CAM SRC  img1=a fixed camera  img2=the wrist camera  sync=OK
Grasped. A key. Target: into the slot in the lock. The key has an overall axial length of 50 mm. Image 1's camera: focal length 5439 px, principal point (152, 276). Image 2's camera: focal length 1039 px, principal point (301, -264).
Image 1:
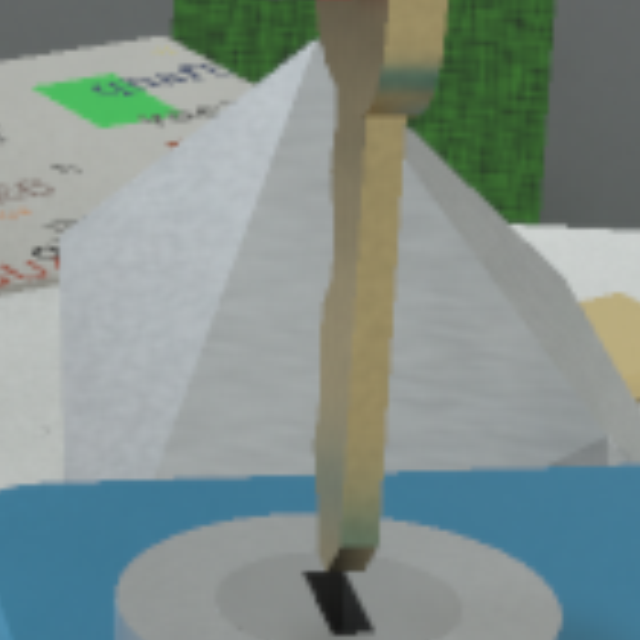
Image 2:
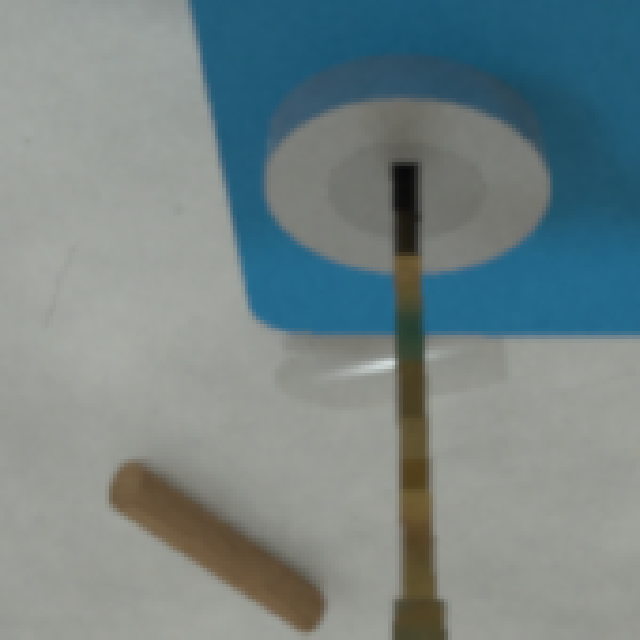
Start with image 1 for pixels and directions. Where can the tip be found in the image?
(341, 562)

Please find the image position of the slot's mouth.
(338, 602)

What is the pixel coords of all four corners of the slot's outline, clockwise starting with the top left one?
(301, 572), (344, 570), (376, 634), (332, 635)

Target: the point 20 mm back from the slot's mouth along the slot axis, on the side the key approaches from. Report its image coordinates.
(357, 288)

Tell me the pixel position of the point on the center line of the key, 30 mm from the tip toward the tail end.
(370, 83)

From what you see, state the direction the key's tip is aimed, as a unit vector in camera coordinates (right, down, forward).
[-0.04, 0.93, 0.36]

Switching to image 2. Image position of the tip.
(406, 220)

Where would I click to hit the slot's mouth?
(405, 192)

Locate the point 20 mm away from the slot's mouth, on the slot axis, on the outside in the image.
(413, 426)

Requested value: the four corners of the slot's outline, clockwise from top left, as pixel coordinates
(389, 161), (418, 161), (421, 221), (393, 221)

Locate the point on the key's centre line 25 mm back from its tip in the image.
(417, 545)

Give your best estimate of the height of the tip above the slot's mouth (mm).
2.7 mm

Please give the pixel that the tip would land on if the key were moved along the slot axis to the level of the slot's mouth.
(405, 193)

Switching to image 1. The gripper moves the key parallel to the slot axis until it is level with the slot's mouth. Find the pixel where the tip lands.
(338, 604)

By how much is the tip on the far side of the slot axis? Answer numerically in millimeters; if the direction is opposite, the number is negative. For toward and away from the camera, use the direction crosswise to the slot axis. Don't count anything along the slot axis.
-0.2
